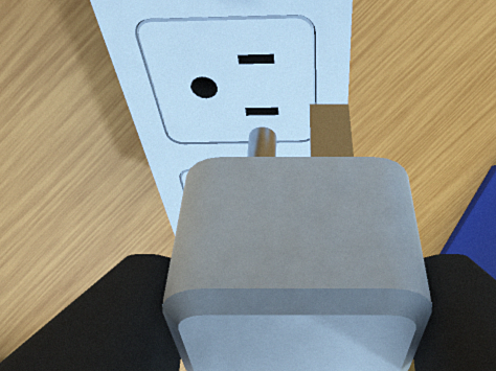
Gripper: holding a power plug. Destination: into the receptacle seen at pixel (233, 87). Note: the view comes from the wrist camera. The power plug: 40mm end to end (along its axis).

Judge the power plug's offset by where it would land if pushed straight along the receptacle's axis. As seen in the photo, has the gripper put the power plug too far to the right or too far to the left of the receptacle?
It has put it too far to the right.
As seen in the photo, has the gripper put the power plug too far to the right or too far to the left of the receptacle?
It has put it too far to the right.
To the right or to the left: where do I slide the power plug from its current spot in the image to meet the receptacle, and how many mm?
To the left, 12 mm
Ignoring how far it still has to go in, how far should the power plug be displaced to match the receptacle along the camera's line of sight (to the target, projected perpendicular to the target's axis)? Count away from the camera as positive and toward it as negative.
+5 mm
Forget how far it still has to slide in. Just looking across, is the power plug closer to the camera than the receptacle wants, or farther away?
closer
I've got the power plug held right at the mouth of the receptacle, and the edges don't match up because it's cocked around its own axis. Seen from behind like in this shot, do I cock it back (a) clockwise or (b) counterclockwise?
b
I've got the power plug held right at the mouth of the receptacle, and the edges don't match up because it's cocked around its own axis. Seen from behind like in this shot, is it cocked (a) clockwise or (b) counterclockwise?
a
